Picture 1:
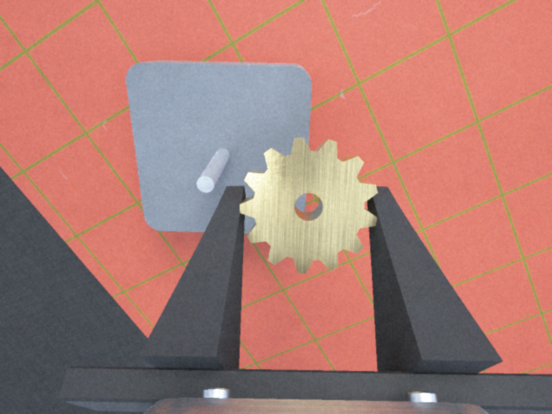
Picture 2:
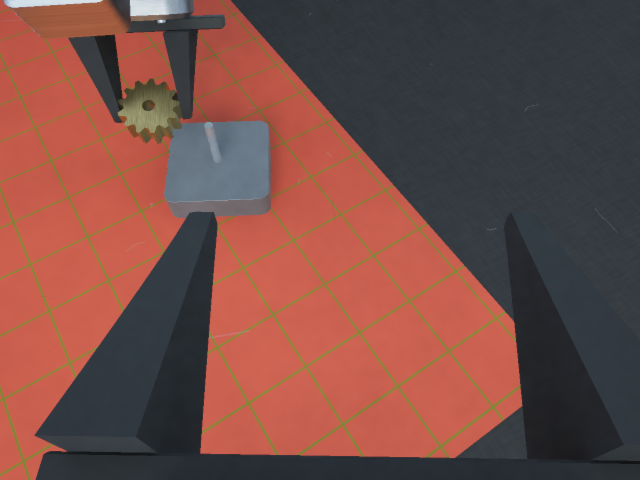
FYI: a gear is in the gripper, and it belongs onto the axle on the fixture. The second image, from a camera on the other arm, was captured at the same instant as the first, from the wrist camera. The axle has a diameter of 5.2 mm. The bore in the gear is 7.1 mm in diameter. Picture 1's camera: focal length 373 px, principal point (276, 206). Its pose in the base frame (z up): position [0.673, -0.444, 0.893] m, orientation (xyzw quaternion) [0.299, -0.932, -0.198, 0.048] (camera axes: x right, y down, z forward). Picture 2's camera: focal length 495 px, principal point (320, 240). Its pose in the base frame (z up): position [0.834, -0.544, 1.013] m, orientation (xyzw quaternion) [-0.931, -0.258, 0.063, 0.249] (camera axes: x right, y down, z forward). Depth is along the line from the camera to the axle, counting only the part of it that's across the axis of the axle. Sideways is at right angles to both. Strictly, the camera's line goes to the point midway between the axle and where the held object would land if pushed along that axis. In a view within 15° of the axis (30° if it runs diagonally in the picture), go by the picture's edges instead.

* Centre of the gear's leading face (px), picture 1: (306, 200)
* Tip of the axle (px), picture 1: (205, 184)
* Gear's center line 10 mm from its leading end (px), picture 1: (308, 205)
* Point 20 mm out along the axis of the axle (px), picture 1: (189, 211)
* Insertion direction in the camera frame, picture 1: [0.03, -0.40, 0.92]
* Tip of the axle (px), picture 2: (208, 125)
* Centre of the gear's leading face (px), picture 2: (155, 117)
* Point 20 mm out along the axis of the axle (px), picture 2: (201, 100)
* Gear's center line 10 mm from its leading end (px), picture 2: (150, 108)
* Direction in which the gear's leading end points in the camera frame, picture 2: [-0.05, 0.26, 0.96]
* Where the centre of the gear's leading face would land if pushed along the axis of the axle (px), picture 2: (158, 125)
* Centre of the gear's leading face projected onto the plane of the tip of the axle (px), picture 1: (305, 191)

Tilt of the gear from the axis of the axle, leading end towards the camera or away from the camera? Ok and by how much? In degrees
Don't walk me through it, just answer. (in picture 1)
14° away

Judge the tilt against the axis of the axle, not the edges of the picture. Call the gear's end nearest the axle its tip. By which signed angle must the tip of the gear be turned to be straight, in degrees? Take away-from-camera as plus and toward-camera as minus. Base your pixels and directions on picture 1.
-14°

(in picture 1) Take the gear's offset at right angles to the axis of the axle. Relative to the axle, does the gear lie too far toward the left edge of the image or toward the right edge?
It lies too far toward the right edge.

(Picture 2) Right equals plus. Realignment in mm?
28.4 mm

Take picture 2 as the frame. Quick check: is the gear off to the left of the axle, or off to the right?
It's off to the left.
